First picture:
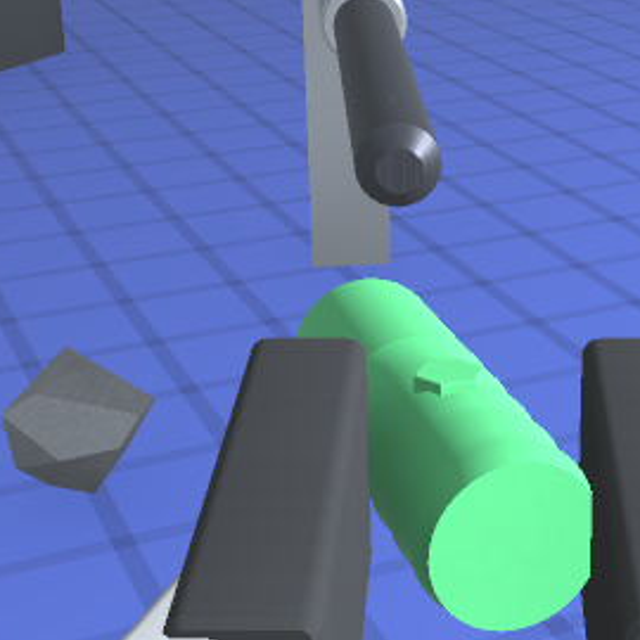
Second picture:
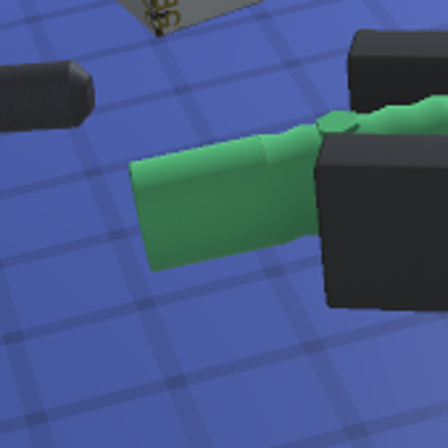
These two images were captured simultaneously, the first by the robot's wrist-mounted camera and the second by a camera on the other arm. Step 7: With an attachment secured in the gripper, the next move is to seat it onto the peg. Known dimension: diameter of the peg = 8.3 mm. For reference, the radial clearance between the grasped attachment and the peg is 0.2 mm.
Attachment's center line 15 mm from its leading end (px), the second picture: [257, 192]
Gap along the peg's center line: 4.1 mm
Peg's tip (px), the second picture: [91, 92]
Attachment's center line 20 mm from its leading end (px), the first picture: [427, 430]
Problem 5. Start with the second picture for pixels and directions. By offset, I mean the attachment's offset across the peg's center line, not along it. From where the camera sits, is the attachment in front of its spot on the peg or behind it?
behind
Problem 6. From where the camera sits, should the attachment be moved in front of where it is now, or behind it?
in front
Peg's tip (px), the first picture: [399, 171]
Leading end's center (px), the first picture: [364, 347]
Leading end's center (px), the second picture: [139, 218]
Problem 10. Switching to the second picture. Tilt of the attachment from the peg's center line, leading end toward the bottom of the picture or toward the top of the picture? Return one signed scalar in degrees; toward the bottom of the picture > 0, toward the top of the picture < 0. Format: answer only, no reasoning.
9
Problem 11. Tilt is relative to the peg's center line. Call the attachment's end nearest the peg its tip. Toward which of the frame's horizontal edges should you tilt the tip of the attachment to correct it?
Toward the top edge
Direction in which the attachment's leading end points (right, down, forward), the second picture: [-0.98, 0.21, -0.01]
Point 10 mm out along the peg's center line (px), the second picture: [171, 87]
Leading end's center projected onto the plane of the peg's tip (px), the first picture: [362, 331]
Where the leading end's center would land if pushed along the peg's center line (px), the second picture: [107, 219]
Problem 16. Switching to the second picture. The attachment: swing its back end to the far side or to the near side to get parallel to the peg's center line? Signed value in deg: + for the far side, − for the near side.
-9
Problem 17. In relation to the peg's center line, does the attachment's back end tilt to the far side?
Yes
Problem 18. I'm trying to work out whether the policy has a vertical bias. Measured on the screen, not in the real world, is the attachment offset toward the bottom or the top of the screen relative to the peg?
Bottom
